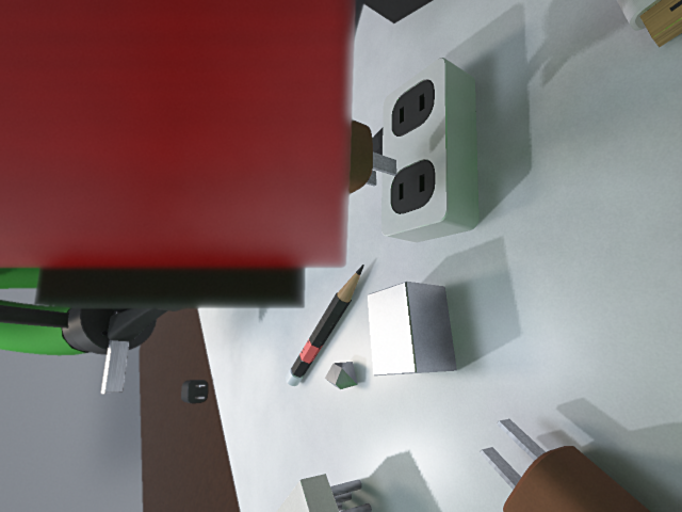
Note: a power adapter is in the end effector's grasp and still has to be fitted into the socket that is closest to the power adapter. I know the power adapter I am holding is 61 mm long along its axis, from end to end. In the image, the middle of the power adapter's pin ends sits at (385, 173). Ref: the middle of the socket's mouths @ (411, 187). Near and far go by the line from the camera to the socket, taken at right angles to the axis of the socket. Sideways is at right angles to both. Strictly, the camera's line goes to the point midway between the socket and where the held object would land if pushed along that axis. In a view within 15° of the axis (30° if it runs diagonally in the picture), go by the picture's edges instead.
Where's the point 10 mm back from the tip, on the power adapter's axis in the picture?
(366, 167)
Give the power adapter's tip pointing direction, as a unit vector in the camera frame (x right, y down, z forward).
[0.82, 0.10, 0.56]
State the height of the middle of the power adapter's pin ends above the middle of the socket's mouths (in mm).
15.1
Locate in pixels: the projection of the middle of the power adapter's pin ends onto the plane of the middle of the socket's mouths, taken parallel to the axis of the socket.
(411, 182)
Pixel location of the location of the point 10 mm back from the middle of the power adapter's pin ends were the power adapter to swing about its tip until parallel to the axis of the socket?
(366, 167)
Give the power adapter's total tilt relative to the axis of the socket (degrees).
1
